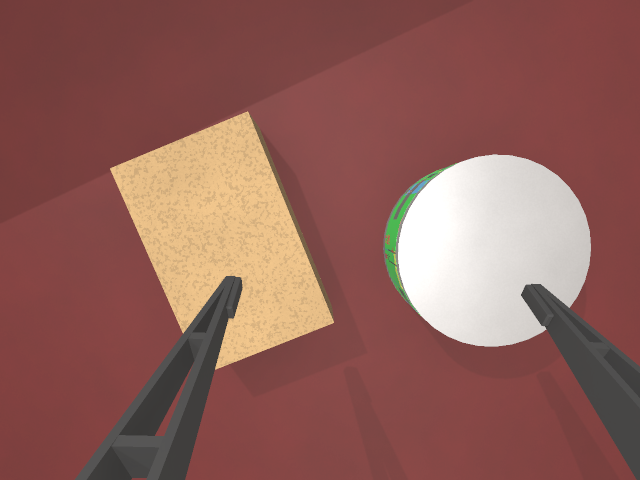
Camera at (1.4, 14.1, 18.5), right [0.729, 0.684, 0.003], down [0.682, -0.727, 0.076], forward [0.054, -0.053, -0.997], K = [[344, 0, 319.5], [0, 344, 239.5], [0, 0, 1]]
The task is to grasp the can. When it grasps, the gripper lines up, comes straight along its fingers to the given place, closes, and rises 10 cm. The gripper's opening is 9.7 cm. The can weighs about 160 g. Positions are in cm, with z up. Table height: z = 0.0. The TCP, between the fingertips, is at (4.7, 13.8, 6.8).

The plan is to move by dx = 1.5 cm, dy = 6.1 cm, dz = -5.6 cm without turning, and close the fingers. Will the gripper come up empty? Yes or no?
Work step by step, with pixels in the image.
Open fingertips: (372, 192) and (565, 197)
Their height above the table: 1.2 cm
Way in: clear.
The fingers overlap it by 2.9 cm from their tips.
Width at the pads: 7.8 cm
Once gripped, the pads press on it about 10° from head-on.
Weight: about 160 g
Center of mass: (476, 248)
The pads can hold that.
Answer: No

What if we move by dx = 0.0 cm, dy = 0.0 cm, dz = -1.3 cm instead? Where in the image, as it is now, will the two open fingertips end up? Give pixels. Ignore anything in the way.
(250, 275) and (502, 281)
